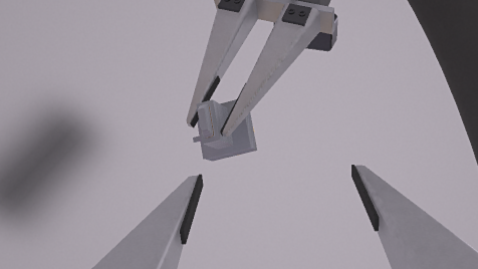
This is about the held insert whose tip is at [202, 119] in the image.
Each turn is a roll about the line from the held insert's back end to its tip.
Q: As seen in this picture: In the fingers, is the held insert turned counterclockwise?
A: Yes
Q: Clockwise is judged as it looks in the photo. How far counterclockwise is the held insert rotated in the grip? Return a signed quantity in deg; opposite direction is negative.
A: 28
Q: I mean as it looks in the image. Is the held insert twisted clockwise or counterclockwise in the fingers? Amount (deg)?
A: Counterclockwise, 28°
